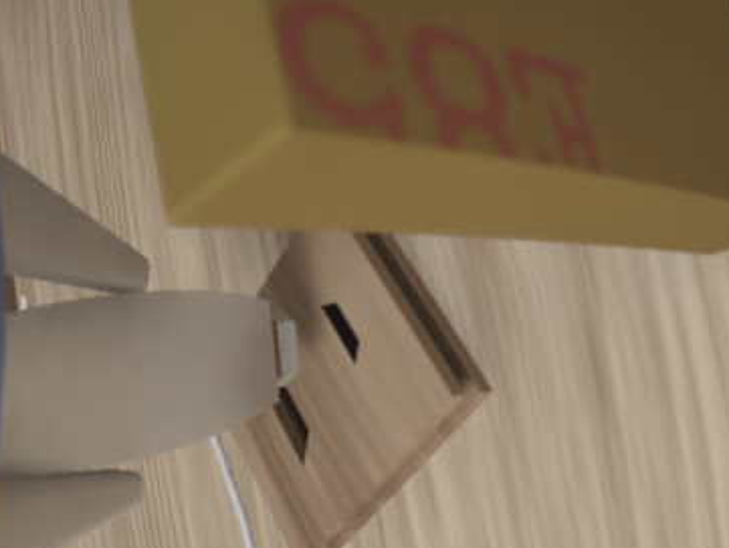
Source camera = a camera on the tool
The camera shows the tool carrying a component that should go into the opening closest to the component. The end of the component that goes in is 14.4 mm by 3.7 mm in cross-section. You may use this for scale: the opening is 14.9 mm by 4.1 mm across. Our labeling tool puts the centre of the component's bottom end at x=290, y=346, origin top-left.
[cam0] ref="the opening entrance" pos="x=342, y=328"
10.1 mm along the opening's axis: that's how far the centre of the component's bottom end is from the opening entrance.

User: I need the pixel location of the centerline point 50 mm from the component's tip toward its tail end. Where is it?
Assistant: x=50, y=387
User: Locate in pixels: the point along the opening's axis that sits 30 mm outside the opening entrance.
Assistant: x=207, y=336
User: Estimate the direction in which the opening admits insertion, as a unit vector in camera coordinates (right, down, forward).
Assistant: [0.77, -0.11, 0.62]
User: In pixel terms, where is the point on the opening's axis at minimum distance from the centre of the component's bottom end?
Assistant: x=300, y=330
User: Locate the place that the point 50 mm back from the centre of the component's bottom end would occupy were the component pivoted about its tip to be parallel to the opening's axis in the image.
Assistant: x=35, y=366
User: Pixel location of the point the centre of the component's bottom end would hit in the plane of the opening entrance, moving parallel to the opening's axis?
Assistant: x=332, y=343
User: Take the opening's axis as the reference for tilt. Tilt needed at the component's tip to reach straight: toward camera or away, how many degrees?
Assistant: Toward, 5.5°
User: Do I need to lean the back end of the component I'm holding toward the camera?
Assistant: No.
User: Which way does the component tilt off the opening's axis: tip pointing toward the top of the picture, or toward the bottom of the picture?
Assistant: Up
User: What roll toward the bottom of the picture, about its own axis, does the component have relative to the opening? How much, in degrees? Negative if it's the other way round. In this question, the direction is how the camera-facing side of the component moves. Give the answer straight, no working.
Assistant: 39.1
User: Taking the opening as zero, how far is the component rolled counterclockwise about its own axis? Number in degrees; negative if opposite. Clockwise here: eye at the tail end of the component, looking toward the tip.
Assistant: -39.1
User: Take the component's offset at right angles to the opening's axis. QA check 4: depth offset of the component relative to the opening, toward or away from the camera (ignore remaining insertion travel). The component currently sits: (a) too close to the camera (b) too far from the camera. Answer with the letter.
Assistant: b
